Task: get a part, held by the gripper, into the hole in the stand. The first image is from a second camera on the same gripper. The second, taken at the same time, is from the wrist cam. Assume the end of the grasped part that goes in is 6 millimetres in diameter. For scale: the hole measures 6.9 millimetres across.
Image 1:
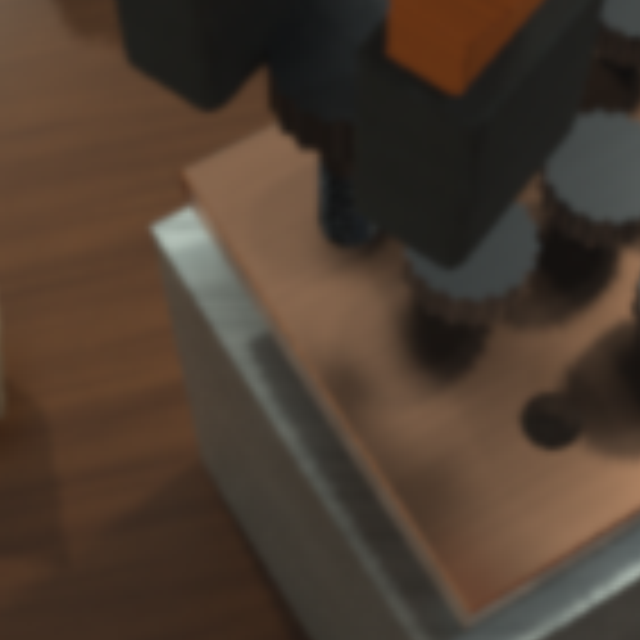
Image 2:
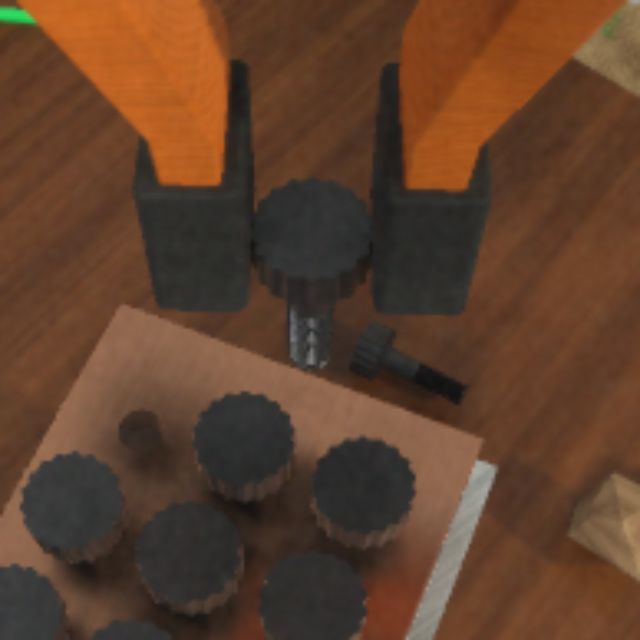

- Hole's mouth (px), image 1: [551, 421]
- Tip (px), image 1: [348, 223]
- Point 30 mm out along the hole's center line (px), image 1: [595, 297]
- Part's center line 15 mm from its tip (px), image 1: [349, 142]
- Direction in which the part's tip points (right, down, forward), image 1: [-0.01, 0.48, 0.87]
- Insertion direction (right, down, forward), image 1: [-0.01, 0.48, 0.87]
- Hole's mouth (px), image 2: [140, 430]
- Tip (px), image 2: [309, 351]
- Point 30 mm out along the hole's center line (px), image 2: [111, 331]
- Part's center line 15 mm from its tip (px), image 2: [311, 292]
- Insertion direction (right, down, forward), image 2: [-0.01, 0.48, 0.87]
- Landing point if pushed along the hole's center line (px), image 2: [308, 416]
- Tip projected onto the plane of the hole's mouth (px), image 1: [346, 312]

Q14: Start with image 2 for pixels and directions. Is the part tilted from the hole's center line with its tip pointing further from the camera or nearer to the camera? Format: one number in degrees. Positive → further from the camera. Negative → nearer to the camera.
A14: 0

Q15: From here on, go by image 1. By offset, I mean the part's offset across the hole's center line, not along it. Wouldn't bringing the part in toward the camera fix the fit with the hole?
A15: Yes
